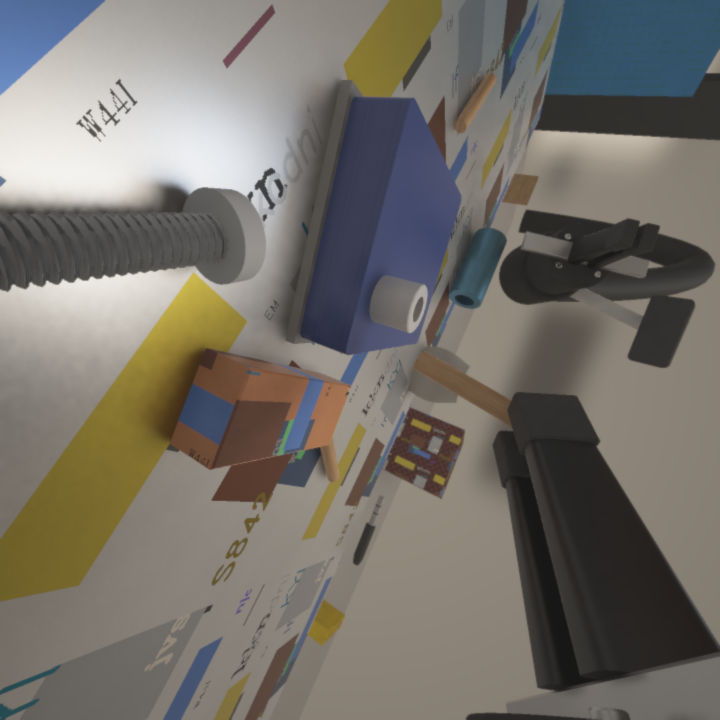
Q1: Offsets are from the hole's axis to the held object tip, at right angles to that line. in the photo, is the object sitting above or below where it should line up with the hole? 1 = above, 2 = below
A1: 2
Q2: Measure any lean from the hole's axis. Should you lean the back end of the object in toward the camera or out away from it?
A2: toward
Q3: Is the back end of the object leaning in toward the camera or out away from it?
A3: away
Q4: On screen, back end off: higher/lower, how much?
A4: Lower, 11°
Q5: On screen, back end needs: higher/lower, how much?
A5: Higher, 11°
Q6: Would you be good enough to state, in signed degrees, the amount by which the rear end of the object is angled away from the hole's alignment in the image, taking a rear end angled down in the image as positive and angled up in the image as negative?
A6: +11°
